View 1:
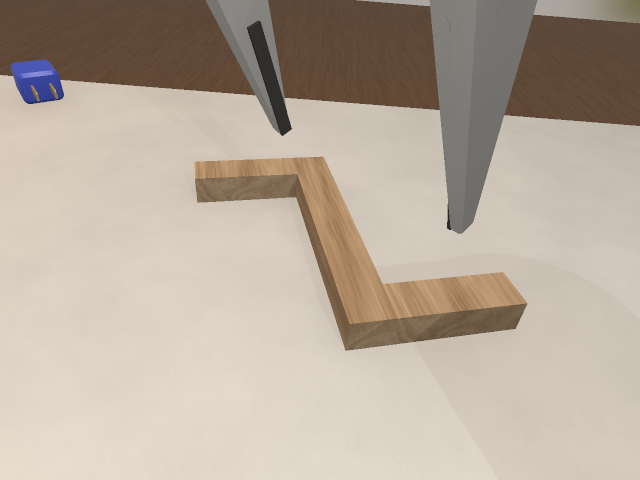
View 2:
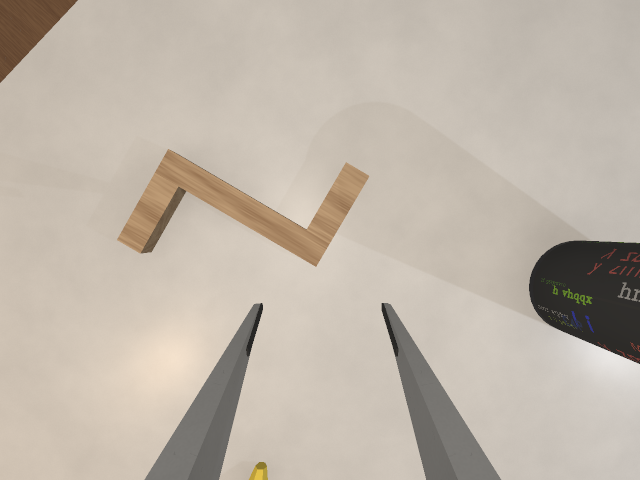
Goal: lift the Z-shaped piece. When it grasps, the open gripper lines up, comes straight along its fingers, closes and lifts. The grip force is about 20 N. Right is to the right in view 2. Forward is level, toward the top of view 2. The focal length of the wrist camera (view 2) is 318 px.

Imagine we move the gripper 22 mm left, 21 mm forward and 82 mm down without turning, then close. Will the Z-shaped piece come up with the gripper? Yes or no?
No

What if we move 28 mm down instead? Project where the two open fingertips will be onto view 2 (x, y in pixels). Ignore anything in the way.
(271, 295) and (372, 295)

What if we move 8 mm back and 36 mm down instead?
(273, 304) and (370, 304)

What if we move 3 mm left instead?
(257, 305) and (375, 305)

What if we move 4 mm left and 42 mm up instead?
(232, 331) and (390, 331)
